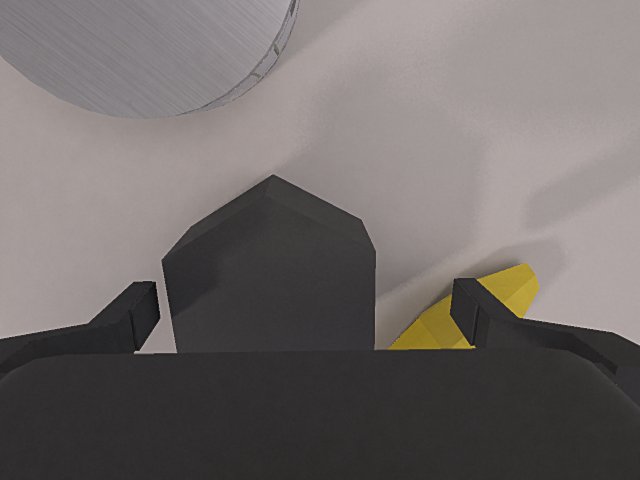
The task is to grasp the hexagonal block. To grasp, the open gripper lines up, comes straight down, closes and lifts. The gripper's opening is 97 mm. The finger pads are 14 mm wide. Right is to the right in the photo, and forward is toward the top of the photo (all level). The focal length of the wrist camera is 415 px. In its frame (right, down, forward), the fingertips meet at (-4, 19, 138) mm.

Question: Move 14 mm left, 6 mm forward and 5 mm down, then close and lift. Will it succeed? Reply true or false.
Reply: true

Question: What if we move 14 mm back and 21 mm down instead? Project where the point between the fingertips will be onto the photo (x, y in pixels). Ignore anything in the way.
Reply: (306, 305)

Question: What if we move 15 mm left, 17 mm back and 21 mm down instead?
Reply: (269, 313)

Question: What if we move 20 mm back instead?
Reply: (307, 348)

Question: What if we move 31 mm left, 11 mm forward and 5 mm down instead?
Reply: (211, 263)

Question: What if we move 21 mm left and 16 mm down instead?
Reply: (249, 279)

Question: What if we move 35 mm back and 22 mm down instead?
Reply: (307, 351)

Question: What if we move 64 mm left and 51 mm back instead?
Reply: (134, 426)

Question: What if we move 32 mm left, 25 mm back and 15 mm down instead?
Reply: (223, 339)
